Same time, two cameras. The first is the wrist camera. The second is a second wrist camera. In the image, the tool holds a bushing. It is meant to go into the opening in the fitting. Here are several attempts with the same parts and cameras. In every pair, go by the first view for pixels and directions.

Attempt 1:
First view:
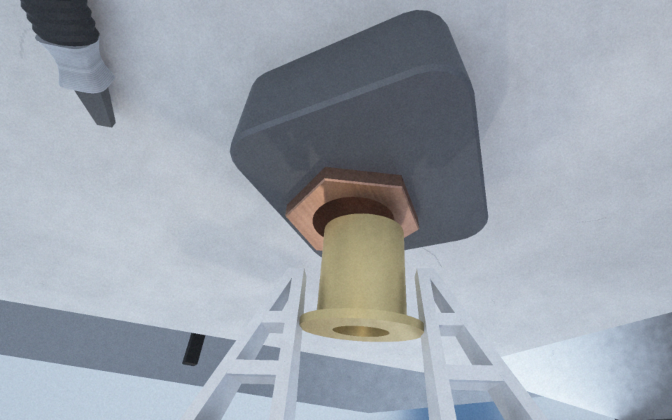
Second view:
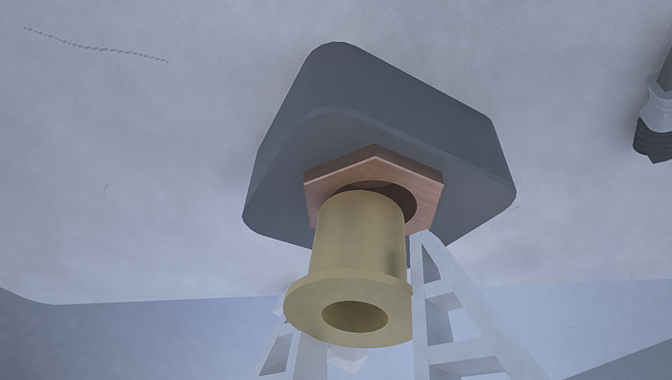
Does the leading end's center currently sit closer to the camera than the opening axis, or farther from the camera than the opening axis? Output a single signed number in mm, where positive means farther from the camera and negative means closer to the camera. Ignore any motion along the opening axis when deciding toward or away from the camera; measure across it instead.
0.8
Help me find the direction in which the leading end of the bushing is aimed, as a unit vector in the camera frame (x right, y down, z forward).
[0.07, -0.86, 0.50]

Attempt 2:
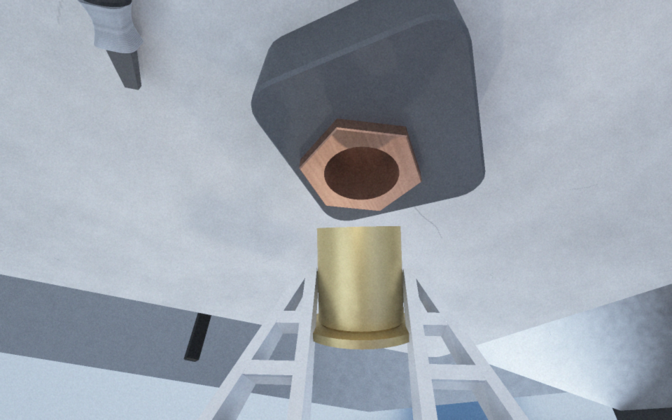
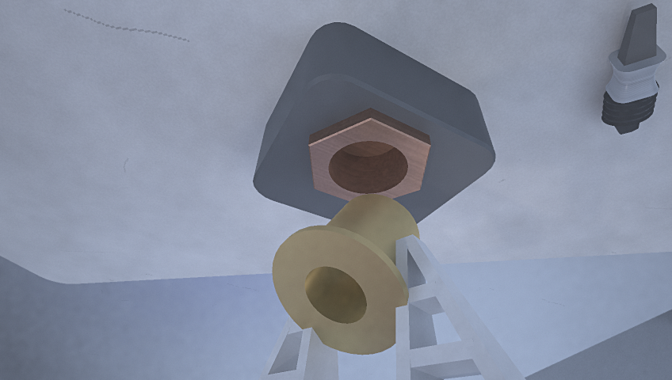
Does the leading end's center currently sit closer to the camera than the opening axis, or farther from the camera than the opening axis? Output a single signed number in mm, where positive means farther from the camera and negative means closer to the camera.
-2.2
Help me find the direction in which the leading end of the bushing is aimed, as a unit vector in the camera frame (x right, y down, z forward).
[-0.02, -1.00, 0.07]
